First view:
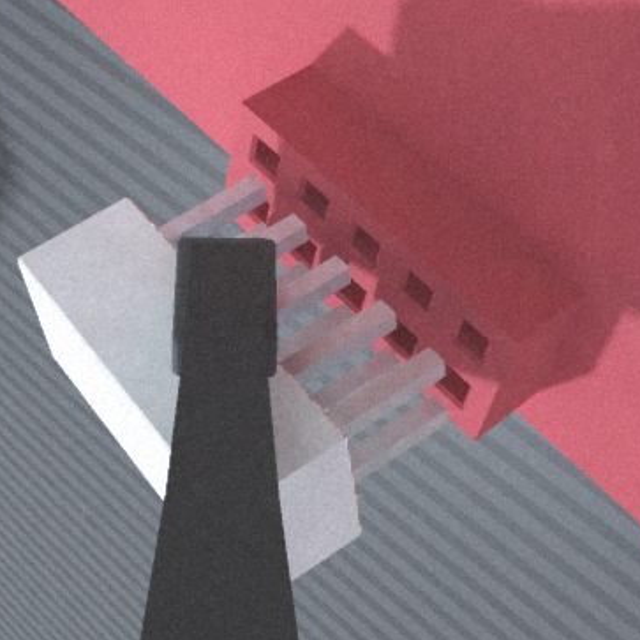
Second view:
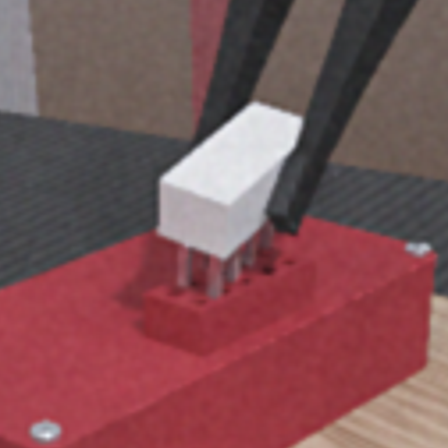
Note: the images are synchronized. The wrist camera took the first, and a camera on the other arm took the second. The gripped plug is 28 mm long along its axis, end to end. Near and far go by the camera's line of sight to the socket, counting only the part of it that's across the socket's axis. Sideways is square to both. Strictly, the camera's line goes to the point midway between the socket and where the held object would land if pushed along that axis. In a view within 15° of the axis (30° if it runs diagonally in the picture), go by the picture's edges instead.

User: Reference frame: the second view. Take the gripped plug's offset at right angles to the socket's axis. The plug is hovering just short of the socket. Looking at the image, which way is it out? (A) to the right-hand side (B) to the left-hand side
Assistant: A
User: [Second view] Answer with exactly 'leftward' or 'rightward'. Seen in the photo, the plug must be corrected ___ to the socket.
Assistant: leftward
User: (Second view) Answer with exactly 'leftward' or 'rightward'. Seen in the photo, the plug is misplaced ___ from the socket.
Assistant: rightward
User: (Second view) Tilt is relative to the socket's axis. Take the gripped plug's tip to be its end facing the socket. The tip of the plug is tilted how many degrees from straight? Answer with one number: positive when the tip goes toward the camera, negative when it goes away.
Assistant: -14°
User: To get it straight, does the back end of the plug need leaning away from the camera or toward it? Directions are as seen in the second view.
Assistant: Away from the camera
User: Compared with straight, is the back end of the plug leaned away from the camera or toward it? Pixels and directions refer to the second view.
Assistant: Toward the camera
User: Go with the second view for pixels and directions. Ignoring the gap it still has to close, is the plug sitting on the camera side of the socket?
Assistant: No
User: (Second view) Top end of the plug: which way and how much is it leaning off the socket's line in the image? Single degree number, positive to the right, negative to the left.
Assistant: 4°
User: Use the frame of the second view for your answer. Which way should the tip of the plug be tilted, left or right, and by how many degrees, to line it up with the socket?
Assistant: Right, 4 degrees
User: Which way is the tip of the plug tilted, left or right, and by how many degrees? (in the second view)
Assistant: Left, 4 degrees
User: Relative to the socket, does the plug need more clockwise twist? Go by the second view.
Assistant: Yes.
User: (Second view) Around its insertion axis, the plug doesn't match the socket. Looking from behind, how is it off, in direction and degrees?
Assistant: Counter-clockwise by 11°
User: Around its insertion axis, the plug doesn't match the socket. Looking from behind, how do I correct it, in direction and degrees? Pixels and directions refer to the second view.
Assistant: Clockwise by 11°
